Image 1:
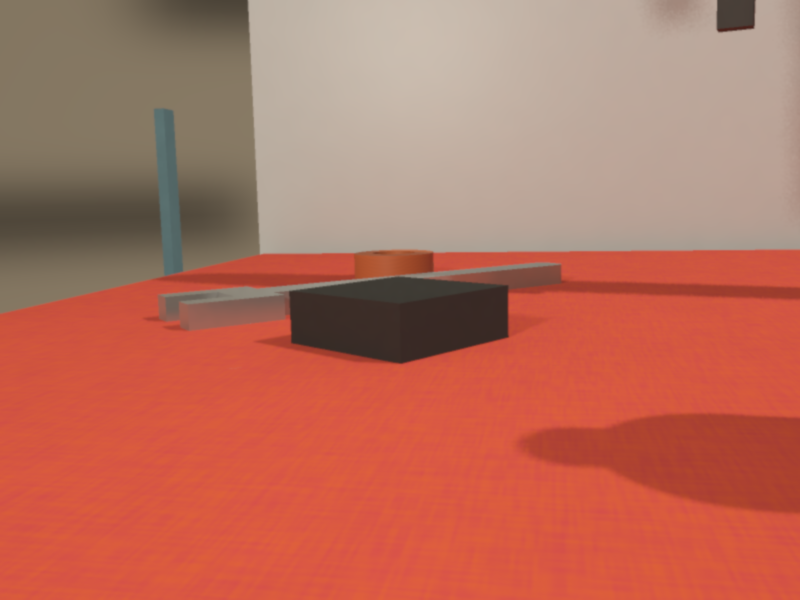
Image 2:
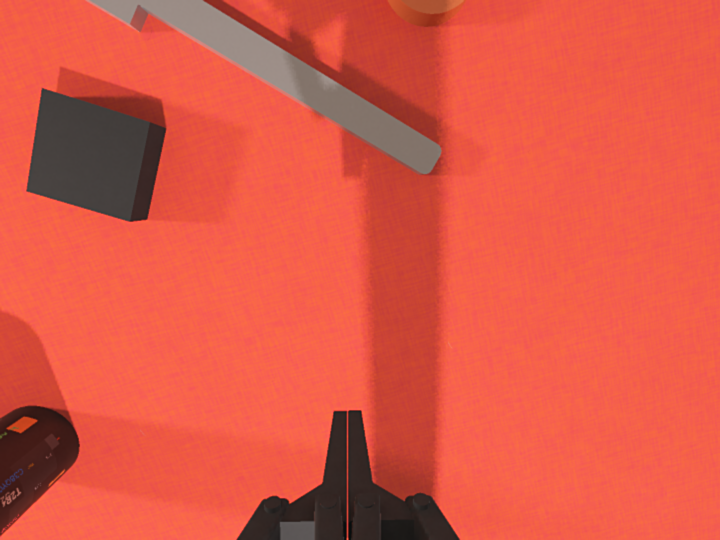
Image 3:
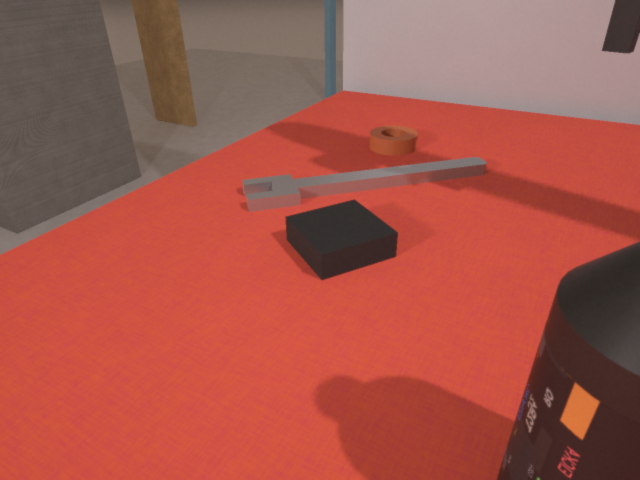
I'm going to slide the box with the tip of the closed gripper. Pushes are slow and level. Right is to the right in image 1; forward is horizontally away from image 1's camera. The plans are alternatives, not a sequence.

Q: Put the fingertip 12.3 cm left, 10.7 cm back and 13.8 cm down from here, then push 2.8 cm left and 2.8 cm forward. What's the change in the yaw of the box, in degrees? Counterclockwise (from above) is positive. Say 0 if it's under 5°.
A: 28

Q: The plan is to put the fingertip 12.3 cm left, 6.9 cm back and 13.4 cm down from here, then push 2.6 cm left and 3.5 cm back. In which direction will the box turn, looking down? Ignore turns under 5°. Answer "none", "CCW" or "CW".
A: CW

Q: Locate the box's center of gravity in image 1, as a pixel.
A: [399, 314]

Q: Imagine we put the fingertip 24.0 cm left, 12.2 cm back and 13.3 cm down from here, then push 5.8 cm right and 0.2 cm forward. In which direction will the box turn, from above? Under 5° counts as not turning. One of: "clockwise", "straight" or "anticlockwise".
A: anticlockwise

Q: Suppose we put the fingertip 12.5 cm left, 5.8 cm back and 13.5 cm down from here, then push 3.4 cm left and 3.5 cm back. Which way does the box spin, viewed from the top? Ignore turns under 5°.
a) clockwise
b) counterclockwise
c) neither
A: a

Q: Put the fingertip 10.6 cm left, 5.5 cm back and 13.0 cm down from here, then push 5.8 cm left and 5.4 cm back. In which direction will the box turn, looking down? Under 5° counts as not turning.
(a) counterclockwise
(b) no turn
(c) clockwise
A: c

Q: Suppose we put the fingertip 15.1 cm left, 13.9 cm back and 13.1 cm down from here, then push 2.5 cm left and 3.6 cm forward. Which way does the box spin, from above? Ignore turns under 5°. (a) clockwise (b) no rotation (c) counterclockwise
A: b

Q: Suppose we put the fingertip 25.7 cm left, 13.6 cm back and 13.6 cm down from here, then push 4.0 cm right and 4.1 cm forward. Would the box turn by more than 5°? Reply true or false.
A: true

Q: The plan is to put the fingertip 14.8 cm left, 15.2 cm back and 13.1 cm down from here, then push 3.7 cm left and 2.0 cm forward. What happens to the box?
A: It slides, and turns clockwise by about 20° (seen from above).
